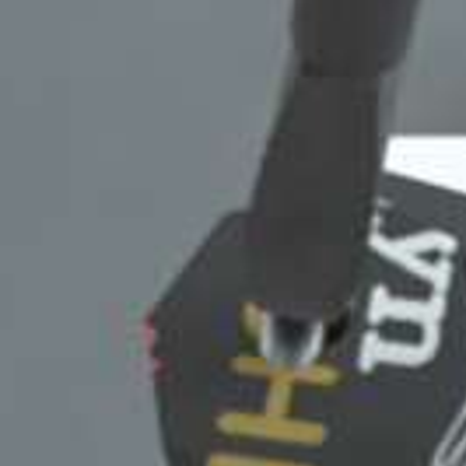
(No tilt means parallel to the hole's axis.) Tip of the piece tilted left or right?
Left
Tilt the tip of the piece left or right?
Right
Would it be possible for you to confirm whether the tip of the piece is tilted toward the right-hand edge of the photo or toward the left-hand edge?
It is tilted toward the left-hand edge.
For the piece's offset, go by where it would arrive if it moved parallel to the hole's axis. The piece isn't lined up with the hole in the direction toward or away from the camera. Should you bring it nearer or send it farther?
Farther
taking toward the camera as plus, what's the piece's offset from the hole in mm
+1 mm
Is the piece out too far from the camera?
No
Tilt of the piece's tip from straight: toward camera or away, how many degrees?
Away, 3°
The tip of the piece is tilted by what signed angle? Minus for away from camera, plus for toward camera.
-3°
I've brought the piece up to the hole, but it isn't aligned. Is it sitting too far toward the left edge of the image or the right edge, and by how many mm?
The left edge, 3 mm
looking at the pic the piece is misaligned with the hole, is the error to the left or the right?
to the left
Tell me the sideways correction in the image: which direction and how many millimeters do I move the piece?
Right, 3 mm
